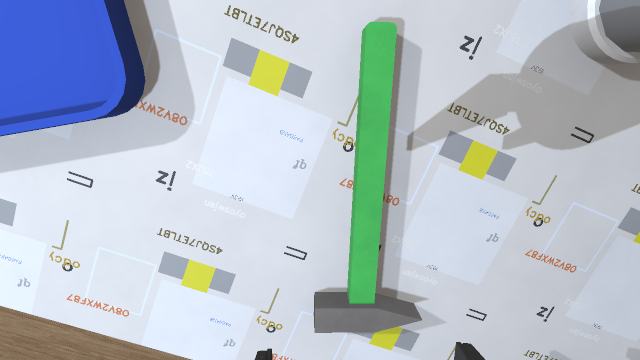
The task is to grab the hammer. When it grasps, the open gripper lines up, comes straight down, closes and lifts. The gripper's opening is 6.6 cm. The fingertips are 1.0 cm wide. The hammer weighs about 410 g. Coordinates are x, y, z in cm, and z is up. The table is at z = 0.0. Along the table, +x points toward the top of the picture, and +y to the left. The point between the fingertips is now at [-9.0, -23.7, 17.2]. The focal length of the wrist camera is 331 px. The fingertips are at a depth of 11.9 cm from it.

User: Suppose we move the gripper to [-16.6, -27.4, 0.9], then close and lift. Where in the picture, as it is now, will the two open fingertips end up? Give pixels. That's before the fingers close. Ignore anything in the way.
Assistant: [333, 285] and [406, 283]

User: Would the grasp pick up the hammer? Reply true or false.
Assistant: true
